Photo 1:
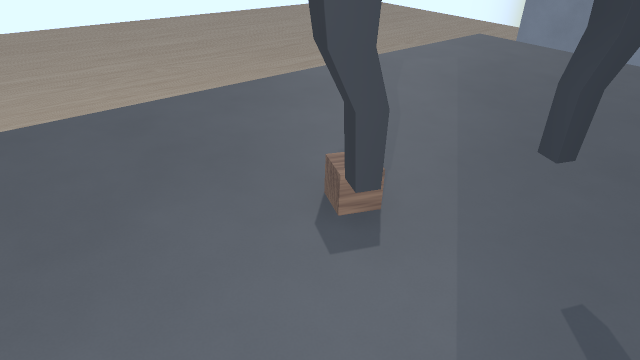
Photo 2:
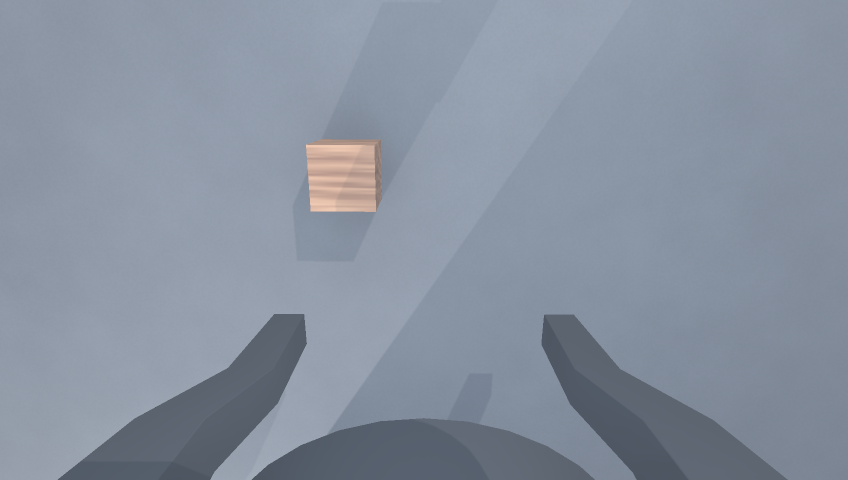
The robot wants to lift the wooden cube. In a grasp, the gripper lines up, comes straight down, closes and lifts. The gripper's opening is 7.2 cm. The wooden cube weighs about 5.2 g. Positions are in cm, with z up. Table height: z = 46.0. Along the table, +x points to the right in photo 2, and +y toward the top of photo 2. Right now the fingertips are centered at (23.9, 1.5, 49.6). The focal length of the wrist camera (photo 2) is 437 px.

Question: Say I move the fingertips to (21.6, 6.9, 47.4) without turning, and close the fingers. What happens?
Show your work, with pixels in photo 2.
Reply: Open fingertips: (235, 138) and (464, 138)
Their height above the table: 1.4 cm
Way in: clear.
The fingers overlap it by 0.6 cm from their tips.
Width at the pads: 2.0 cm
Once gripped, the pads press on it head-on.
Weight: about 5.2 g
Center of mass: (347, 173), 0.9 cm horizontally from the middle of where it's gripped
The pads can hold that.
Answer: It's held firmly, and lifts cleanly.

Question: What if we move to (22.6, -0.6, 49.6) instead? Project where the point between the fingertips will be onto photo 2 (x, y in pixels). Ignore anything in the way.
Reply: (382, 387)

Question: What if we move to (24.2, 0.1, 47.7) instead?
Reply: (432, 336)

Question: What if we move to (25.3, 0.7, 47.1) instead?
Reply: (463, 312)

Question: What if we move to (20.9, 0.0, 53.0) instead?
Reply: (296, 454)
